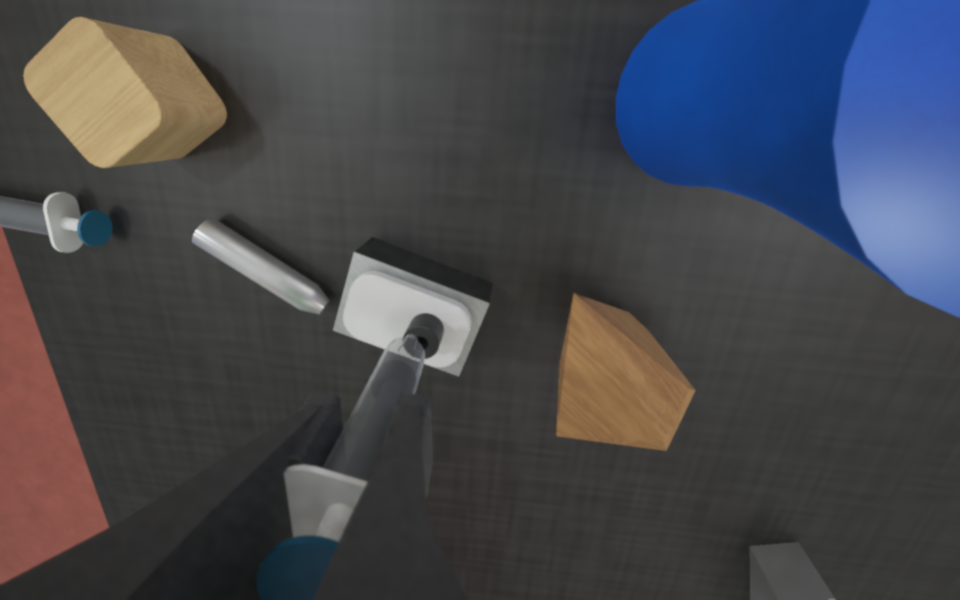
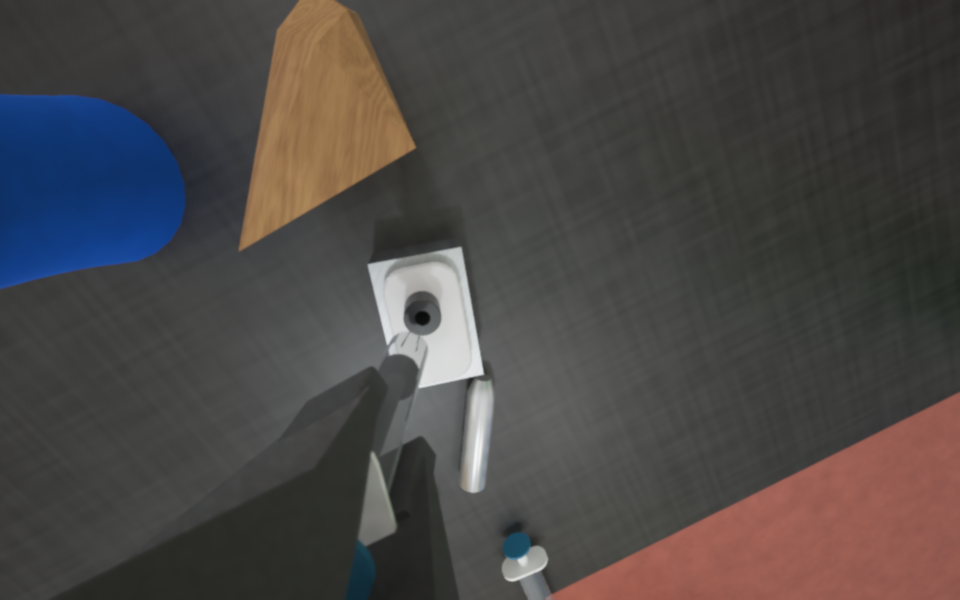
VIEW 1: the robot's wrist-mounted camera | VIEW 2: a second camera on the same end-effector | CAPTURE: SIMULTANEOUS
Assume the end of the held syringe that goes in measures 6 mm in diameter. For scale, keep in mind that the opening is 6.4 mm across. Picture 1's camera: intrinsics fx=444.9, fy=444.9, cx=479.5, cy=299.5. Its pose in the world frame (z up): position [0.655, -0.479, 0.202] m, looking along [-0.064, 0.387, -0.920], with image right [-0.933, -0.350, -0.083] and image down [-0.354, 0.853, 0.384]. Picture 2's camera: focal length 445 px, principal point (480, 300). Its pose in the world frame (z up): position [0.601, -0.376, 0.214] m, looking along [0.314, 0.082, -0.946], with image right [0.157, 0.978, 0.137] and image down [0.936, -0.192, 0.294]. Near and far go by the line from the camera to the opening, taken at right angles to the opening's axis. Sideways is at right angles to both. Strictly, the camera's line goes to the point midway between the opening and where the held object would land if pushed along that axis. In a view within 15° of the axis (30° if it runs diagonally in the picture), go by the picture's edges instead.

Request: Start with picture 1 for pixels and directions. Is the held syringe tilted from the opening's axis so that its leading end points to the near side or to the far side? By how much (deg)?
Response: 8° to the far side
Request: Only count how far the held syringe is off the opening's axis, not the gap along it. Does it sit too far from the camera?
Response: No.
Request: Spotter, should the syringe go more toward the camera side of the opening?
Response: No
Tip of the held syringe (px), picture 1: (411, 340)
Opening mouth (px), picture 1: (420, 343)
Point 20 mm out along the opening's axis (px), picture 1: (409, 369)
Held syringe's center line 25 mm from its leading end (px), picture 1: (400, 367)
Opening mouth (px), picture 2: (422, 318)
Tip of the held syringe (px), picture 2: (414, 334)
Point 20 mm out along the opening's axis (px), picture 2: (423, 337)
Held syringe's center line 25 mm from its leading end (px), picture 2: (403, 361)
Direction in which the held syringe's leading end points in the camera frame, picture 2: [0.00, -0.28, 0.96]
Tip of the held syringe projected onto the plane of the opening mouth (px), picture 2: (414, 328)
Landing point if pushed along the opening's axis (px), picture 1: (415, 332)
